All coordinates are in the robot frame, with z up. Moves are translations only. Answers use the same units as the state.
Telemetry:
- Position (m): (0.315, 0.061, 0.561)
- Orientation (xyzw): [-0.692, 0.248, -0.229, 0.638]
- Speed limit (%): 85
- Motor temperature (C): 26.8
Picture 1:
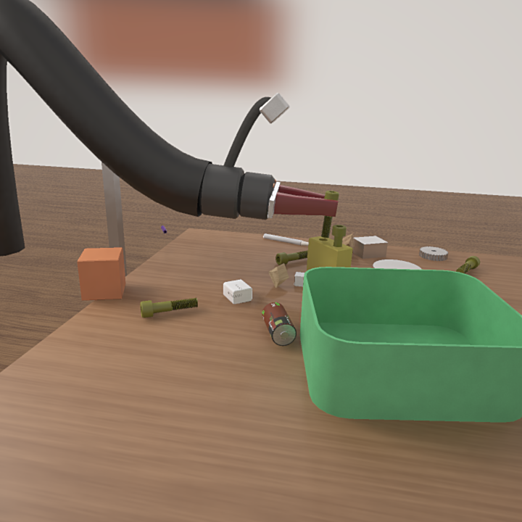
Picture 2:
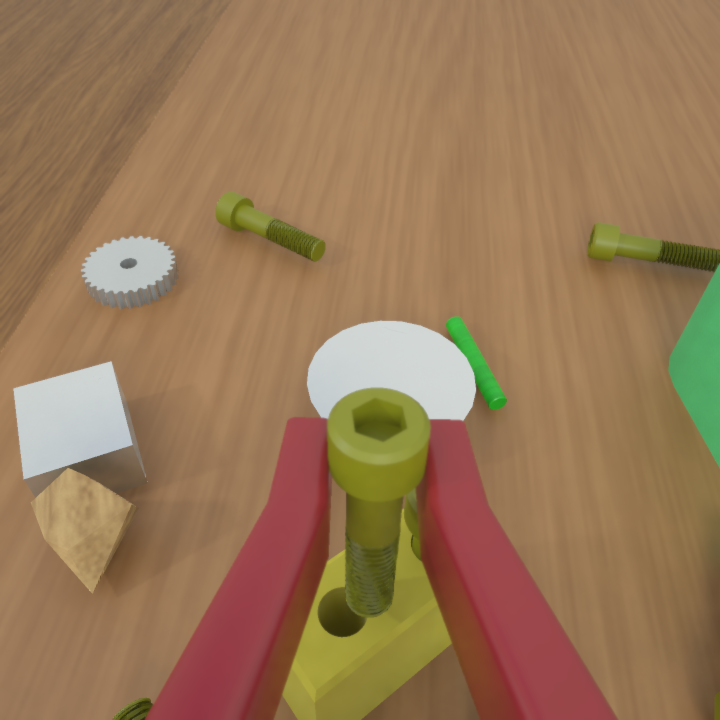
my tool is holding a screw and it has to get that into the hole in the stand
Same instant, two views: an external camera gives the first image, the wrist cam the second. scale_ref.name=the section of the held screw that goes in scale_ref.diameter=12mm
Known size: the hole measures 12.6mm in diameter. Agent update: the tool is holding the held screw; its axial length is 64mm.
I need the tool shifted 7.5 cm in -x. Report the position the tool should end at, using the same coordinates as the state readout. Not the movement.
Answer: (0.240, 0.061, 0.561)
